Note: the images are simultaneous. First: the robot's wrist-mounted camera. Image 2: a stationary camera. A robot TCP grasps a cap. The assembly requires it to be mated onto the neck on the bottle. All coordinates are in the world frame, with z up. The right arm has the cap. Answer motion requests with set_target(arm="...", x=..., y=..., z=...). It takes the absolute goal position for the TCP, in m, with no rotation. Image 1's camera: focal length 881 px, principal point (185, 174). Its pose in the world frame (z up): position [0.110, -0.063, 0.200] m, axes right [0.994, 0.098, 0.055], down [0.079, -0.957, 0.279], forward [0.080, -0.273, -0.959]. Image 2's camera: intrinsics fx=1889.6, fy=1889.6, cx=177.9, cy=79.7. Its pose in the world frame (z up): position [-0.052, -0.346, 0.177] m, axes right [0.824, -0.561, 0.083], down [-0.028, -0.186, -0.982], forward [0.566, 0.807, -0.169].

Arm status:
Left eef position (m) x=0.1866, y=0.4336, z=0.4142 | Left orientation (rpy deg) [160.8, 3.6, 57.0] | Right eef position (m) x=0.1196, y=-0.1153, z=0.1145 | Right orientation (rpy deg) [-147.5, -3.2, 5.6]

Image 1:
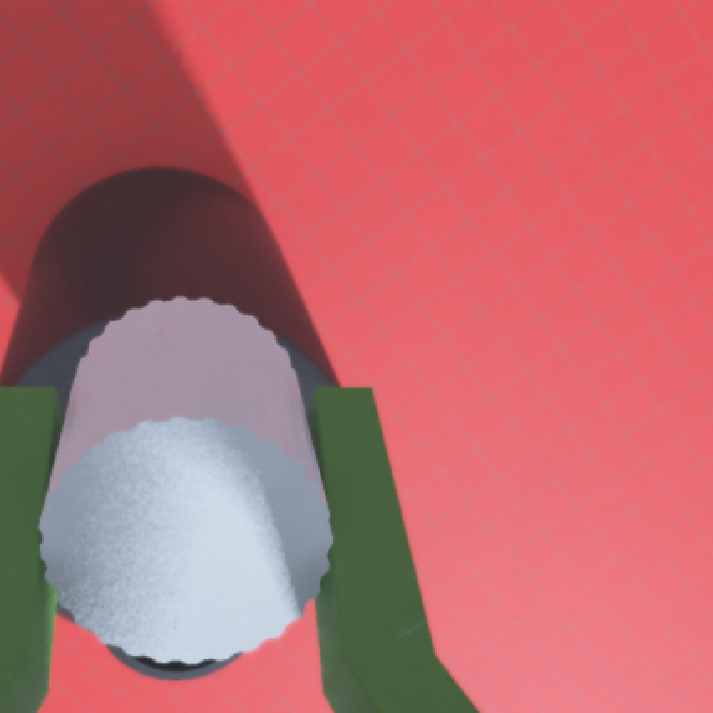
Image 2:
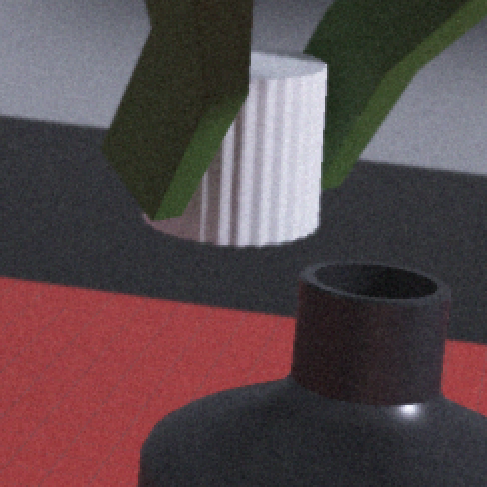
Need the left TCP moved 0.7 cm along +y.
set_target(arm="left", x=0.1866, y=0.4406, z=0.4142)
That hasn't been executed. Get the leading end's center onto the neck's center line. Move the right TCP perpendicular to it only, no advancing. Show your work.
Now at x=0.1196, y=-0.1153, z=0.1145
Move by x=0.0025, y=-0.0322, z=0.0000
x: 0.1196 + 0.0025 = 0.1221
y: -0.1153 - 0.0322 = -0.1475
z: 0.1145 + 0.0000 = 0.1145
=> set_target(arm="right", x=0.1221, y=-0.1475, z=0.1145)
